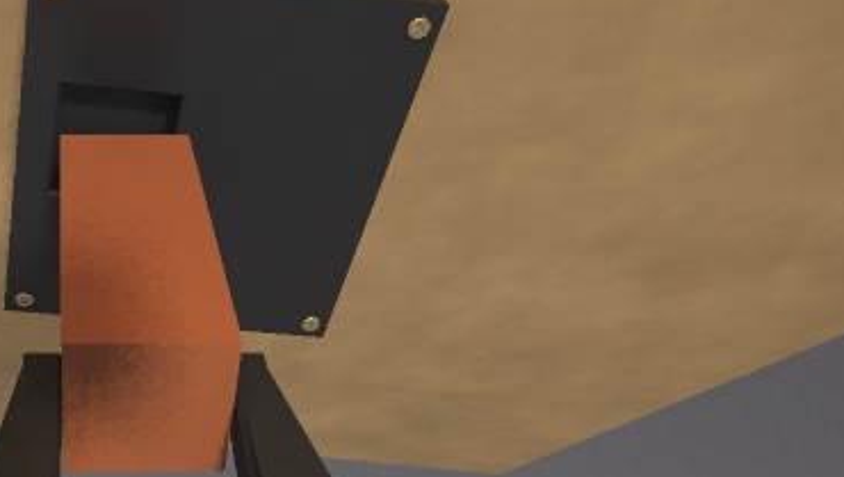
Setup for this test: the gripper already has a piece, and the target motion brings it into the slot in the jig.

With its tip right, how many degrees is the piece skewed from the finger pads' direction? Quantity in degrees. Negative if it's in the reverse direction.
-1

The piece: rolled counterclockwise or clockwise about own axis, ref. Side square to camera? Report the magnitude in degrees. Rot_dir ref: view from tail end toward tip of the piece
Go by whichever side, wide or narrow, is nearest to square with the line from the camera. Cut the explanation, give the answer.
8° clockwise

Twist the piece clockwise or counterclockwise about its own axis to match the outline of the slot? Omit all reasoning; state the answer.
clockwise

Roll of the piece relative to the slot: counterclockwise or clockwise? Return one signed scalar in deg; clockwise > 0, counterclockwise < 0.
-6

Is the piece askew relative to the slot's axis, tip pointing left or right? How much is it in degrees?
1° left

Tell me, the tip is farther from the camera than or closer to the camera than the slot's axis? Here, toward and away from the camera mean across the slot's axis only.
closer

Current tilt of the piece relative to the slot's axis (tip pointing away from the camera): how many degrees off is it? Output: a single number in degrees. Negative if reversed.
3

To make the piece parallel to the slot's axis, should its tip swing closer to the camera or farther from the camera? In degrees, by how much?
3° closer
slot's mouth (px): (114, 147)
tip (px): (122, 191)
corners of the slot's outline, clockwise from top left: (62, 86), (183, 98), (162, 202), (50, 191)
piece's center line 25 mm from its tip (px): (129, 251)
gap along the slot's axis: 29.8 mm
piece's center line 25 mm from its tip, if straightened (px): (127, 257)
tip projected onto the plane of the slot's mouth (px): (118, 127)
